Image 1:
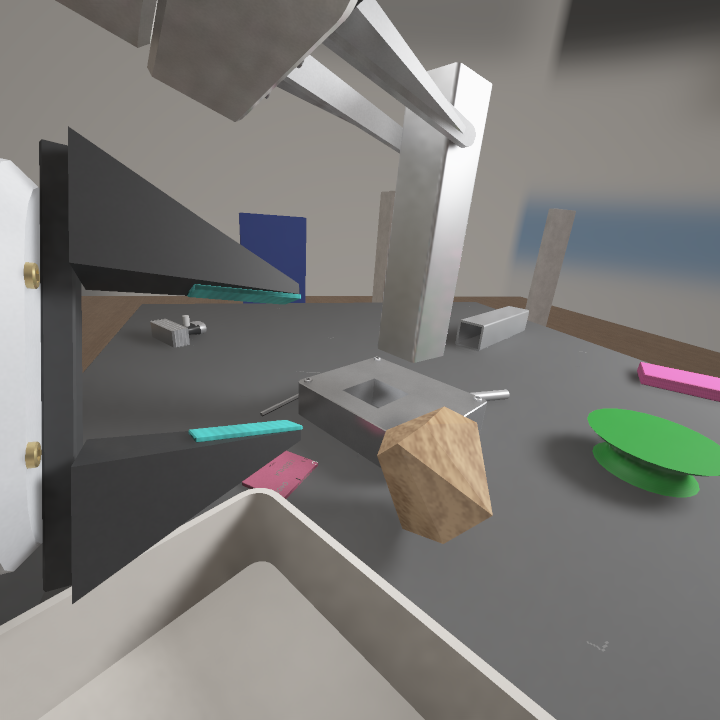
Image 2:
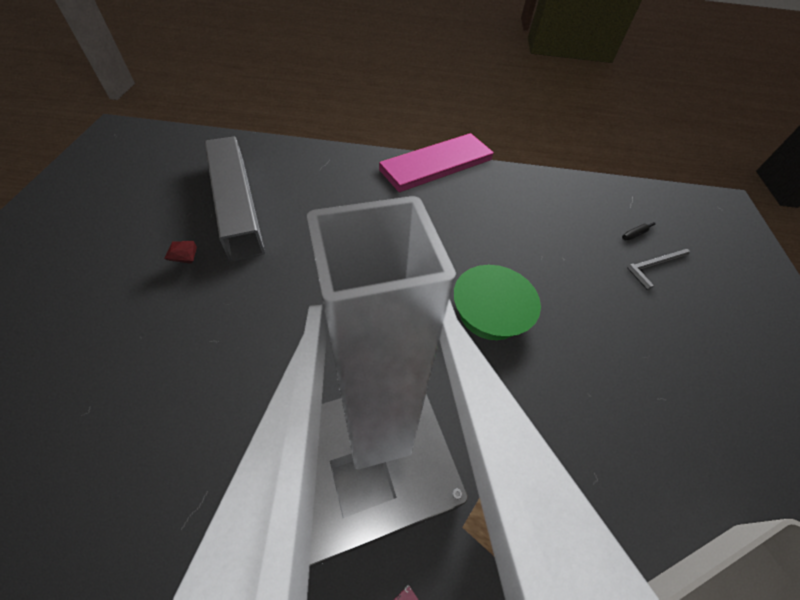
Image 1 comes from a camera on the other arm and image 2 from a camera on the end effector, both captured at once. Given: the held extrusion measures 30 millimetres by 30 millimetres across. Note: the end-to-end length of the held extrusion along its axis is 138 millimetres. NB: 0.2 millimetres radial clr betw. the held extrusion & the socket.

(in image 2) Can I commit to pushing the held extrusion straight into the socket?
No. Twist the held extrusion 4° counterclockwise, as seen from its upper end. Shift the held extrusion 7.6 mm left and 17.0 mm down in the image. Then guide it straight in.
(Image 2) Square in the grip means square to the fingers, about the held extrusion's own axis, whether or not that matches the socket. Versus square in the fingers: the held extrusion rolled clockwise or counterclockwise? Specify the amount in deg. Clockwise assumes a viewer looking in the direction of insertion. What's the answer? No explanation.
Counterclockwise, 10°
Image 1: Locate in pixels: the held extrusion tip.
x=410, y=351
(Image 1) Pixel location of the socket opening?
x=375, y=392
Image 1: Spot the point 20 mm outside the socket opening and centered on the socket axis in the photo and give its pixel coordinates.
x=378, y=363
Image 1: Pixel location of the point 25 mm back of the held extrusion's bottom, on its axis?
x=416, y=311
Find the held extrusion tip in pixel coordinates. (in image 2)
x=377, y=433
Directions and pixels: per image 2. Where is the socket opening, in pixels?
x=362, y=478
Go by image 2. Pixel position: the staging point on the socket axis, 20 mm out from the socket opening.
x=361, y=471
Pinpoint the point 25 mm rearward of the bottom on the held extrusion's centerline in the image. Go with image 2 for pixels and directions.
x=377, y=416
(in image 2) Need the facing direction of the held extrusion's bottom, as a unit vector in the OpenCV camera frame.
[-0.05, 0.61, 0.79]
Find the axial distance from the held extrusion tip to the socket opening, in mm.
28.5 mm
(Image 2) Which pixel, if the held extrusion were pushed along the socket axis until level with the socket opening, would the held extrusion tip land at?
x=377, y=447
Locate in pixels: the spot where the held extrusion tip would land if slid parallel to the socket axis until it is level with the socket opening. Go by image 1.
x=404, y=393
